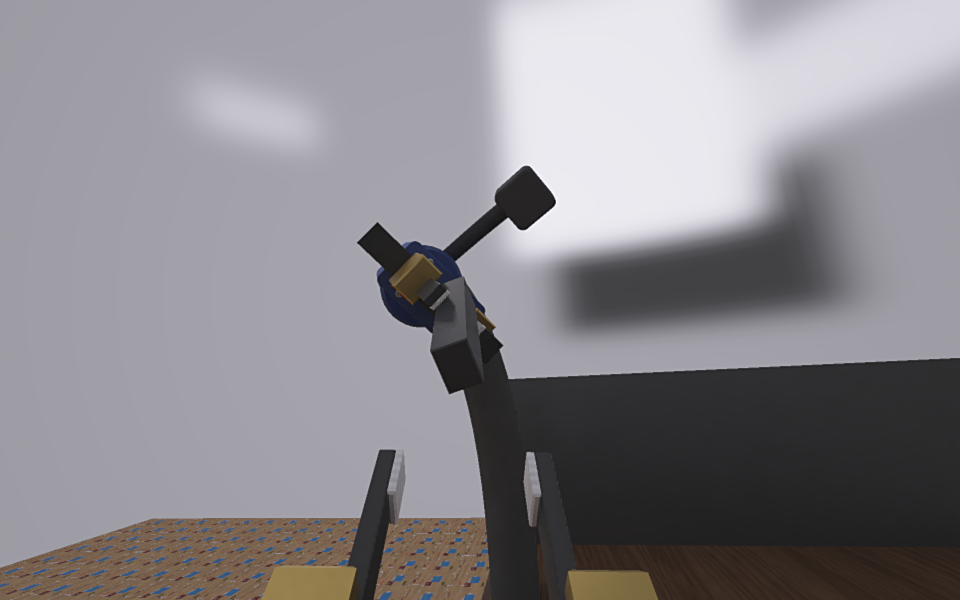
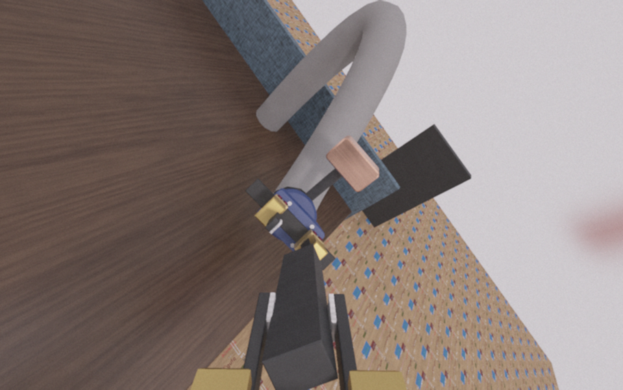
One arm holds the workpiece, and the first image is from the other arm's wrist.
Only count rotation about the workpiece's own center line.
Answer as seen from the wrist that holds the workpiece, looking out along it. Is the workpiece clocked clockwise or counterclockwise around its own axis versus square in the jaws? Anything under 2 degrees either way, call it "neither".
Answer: counterclockwise
